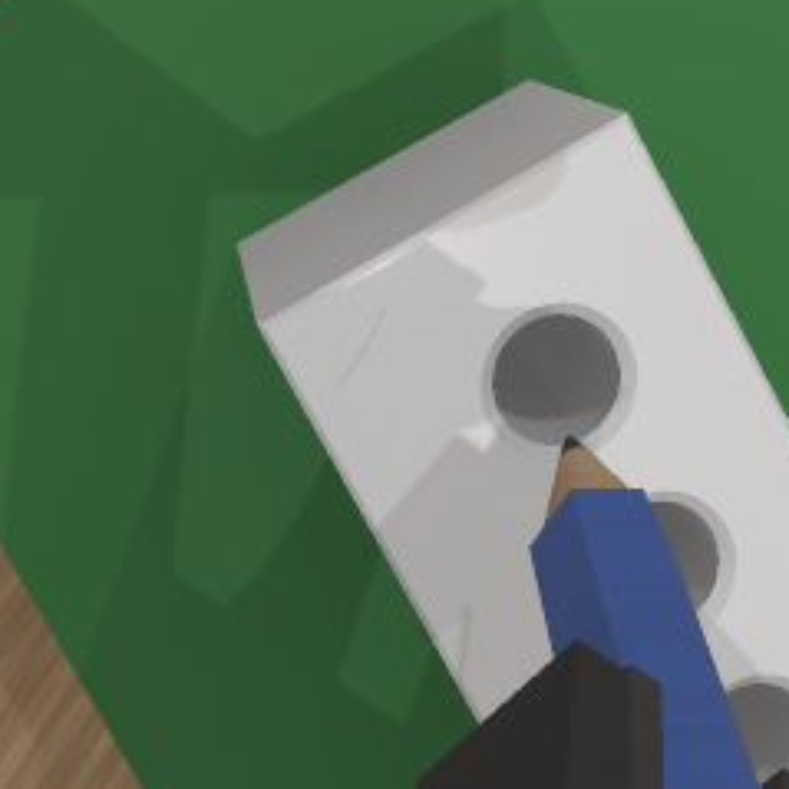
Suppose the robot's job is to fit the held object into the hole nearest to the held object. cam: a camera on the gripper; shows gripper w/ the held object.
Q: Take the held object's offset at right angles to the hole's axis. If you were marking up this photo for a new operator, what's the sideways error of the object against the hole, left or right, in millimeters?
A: Left, 2.3 mm
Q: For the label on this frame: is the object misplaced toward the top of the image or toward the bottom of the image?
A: Bottom
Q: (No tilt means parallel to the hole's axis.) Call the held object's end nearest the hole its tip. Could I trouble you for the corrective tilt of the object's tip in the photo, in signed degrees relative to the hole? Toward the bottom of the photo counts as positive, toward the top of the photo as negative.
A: +12°
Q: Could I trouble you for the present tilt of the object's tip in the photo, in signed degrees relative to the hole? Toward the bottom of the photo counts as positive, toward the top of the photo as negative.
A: -12°
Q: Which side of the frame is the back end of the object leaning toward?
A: Left
